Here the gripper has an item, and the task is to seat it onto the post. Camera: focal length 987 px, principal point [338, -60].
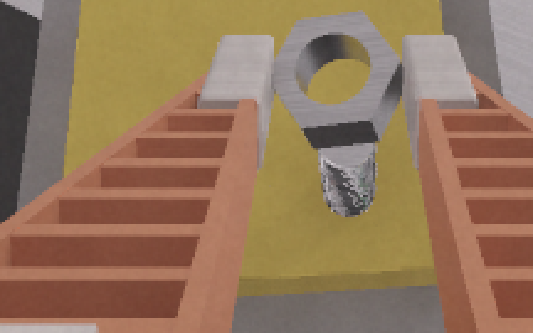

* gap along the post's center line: 31.4 mm
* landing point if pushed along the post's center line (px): [347, 159]
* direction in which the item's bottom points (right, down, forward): [0.18, 0.51, 0.84]
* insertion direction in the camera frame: [0.03, 0.55, 0.84]
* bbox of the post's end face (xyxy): [317, 113, 374, 167]
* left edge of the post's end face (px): [317, 142]
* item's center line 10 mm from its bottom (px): [332, 68]
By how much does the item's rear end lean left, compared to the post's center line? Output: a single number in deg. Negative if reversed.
9
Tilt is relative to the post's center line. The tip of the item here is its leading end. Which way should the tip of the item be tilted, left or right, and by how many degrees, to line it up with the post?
Left, 9 degrees
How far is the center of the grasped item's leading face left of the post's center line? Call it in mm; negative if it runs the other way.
-0.1
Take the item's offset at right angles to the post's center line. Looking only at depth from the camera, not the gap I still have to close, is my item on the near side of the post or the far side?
It's on the near side.
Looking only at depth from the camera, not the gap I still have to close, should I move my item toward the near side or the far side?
Toward the far side.
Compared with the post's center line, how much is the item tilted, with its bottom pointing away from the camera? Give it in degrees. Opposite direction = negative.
1
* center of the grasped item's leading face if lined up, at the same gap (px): [341, 71]
